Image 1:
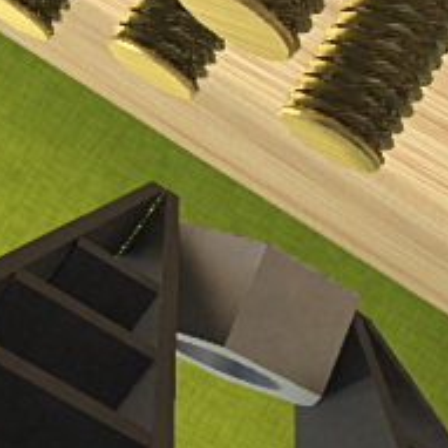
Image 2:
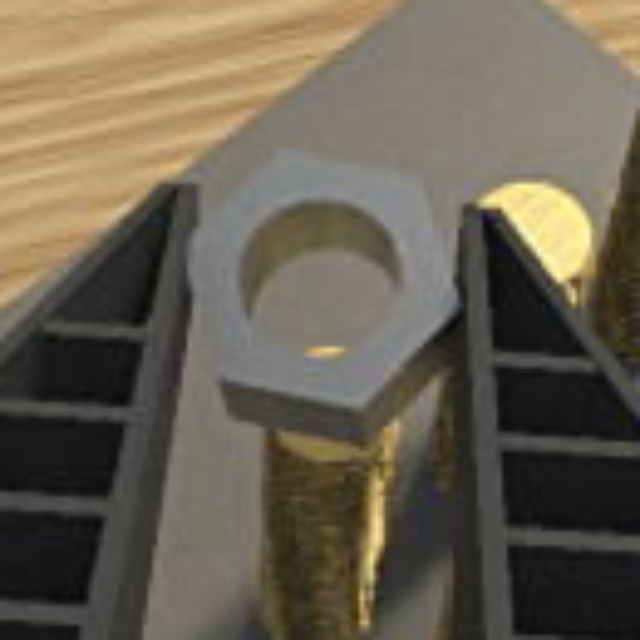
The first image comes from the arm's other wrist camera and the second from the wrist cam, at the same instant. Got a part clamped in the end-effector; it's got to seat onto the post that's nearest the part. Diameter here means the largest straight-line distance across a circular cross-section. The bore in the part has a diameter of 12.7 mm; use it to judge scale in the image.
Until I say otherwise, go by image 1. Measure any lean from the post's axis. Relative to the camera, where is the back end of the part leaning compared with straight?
Toward the camera
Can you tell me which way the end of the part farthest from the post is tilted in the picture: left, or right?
Right
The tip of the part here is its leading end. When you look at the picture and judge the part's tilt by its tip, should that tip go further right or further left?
The tip should go further right.
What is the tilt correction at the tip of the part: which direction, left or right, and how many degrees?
Right, 8°
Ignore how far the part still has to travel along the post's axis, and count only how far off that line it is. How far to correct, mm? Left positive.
0.9 mm
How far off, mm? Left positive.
-0.9 mm
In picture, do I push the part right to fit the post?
No
